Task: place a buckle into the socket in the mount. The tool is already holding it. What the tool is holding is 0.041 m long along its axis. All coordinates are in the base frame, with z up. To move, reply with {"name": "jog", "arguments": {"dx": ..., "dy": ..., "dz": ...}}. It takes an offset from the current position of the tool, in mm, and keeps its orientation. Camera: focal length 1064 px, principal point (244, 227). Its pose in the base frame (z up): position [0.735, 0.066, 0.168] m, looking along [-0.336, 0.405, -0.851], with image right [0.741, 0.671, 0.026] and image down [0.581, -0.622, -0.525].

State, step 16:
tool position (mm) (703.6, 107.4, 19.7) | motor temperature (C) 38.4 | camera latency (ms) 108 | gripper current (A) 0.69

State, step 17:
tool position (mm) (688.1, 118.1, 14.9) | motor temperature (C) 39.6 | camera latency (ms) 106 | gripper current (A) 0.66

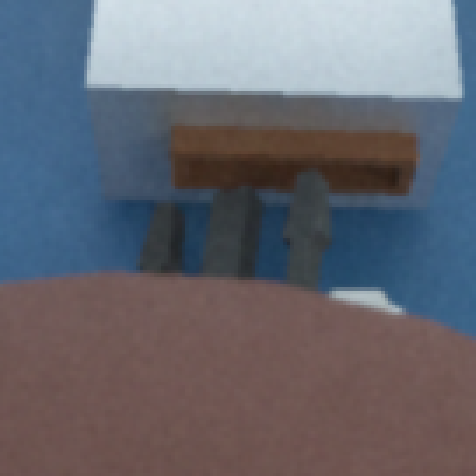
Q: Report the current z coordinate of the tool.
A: 14.9 mm
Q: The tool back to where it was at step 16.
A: {"name": "jog", "arguments": {"dx": 15.5, "dy": -10.7, "dz": 4.8}}
